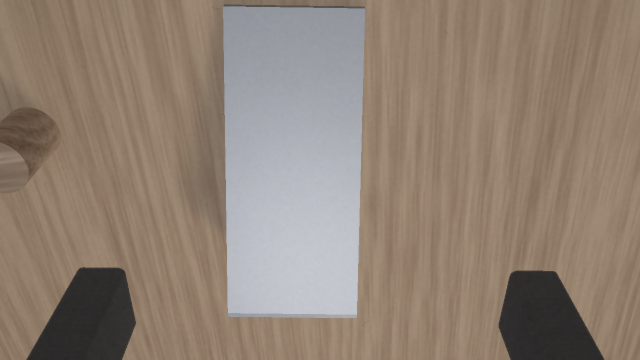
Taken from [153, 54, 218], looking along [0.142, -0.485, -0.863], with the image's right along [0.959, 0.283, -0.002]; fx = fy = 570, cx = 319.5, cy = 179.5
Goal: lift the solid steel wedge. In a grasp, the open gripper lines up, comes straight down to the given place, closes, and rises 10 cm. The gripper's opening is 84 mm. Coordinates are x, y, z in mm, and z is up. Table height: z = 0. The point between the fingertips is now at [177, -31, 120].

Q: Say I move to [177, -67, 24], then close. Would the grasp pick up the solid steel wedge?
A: Yes
